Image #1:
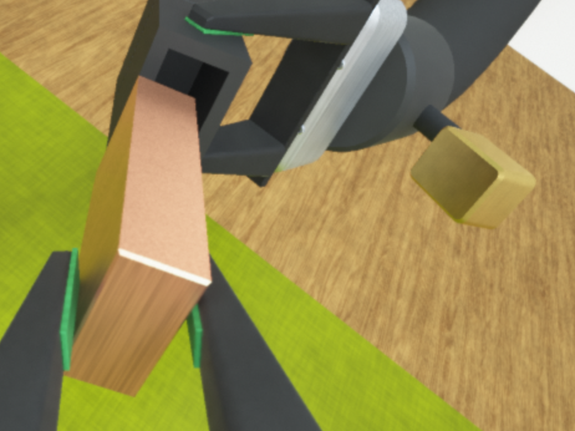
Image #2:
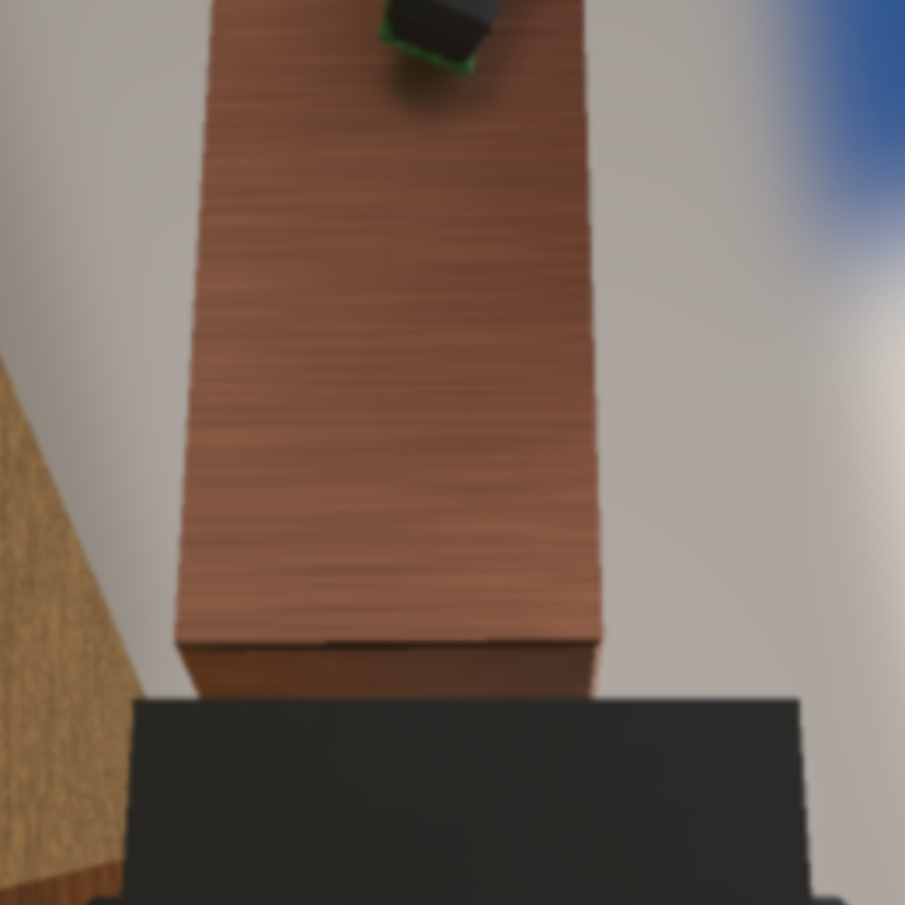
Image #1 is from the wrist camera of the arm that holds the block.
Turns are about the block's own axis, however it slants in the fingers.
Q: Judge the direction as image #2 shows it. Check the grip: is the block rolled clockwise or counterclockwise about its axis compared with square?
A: Counterclockwise
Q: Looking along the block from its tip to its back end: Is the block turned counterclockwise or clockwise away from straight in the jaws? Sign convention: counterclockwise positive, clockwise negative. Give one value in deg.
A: +23
